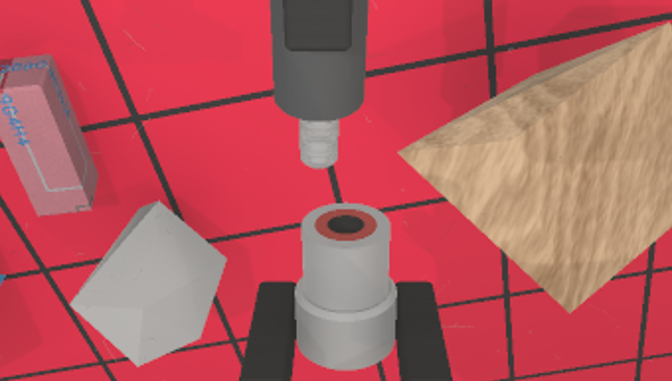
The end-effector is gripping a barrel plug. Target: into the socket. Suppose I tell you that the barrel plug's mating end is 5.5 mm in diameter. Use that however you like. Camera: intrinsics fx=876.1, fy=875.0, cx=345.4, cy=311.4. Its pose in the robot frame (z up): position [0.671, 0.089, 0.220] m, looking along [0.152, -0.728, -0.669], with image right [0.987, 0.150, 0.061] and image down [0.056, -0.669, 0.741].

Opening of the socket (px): [345, 224]
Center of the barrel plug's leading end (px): [319, 160]
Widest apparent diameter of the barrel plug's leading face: 26 px
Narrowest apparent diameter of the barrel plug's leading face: 16 px
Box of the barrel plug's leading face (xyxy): [305, 153, 332, 168]
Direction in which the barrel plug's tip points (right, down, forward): [-0.02, 0.69, 0.73]
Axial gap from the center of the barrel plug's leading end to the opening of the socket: 14 mm
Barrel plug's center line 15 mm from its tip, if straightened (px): [317, 60]
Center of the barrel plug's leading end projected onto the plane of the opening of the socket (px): [320, 243]
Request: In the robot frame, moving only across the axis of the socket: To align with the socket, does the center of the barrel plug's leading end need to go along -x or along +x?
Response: +x
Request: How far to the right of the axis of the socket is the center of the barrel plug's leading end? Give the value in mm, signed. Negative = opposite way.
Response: -4
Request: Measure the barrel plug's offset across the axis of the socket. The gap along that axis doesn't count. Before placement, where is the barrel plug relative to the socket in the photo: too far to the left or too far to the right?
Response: It's too far to the left.
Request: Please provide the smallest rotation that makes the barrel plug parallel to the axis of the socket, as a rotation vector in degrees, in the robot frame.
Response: [-10, -1, 1]
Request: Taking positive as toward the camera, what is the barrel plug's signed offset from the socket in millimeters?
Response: +5 mm
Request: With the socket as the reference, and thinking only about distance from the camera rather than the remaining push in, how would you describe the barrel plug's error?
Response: Closer to the camera than the target
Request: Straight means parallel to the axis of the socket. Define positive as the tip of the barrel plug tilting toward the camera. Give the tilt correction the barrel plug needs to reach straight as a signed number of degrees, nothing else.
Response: 10
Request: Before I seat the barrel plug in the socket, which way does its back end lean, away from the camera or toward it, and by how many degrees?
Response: Toward the camera, by 10 degrees.
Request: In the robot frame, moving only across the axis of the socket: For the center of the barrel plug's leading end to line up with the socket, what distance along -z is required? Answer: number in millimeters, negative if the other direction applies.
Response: 5
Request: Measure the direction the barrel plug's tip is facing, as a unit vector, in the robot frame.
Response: [0.13, -0.99, 0.02]
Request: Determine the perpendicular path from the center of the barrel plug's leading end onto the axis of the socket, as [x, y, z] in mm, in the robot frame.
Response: [4.4, -0.5, -5.2]
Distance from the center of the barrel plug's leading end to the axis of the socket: 7 mm
